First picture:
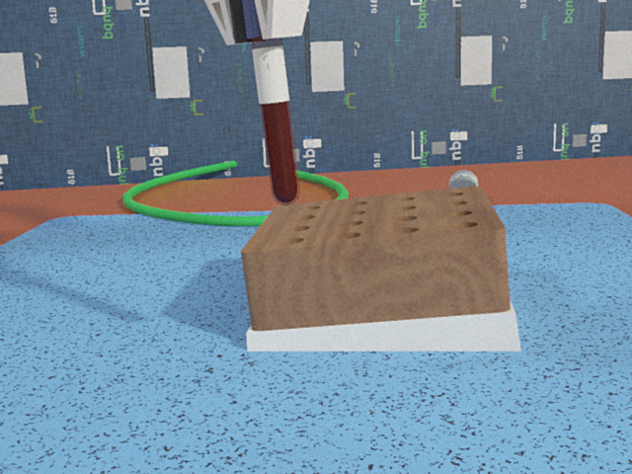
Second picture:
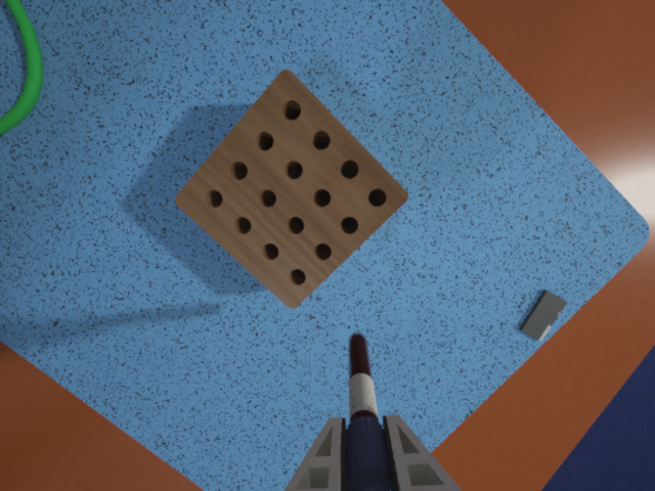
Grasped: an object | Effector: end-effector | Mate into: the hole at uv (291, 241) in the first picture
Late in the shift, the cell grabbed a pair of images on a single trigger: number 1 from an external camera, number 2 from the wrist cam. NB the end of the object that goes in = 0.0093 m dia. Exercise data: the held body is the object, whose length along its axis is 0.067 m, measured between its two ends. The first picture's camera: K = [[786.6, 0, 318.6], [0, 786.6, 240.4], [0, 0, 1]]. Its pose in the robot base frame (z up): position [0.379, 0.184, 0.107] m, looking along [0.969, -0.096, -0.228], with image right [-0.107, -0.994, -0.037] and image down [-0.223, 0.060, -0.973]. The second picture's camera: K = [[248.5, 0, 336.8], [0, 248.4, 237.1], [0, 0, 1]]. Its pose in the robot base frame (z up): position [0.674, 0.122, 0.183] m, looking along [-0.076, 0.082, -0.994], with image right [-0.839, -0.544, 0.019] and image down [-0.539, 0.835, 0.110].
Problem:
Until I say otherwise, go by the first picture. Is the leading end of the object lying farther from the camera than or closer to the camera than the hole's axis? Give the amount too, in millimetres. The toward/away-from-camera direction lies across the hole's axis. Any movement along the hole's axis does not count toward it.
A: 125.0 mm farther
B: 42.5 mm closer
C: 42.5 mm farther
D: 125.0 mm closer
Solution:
B

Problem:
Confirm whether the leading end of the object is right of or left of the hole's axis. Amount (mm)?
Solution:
right, 0.2 mm

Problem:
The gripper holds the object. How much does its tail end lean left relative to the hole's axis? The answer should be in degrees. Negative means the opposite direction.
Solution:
-0.1

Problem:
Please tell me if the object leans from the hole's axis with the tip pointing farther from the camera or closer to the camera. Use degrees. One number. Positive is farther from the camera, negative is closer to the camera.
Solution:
0.1
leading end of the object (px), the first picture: (287, 205)
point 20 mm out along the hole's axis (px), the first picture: (284, 189)
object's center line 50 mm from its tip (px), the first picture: (267, 45)
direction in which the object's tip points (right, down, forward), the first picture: [0.11, 0.97, 0.22]
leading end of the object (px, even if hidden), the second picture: (357, 336)
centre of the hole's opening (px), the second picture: (297, 277)
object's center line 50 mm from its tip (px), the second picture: (364, 424)
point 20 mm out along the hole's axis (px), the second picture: (289, 289)
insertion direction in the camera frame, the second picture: [0.04, -0.17, 0.99]
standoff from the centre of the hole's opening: 21.3 mm
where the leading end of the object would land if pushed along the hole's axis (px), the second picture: (355, 316)
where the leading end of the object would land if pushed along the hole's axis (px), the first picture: (295, 268)

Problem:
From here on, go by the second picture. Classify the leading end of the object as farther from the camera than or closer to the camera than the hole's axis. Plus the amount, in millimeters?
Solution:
farther, 17.7 mm

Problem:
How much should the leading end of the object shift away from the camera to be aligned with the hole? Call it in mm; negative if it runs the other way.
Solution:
-17.7
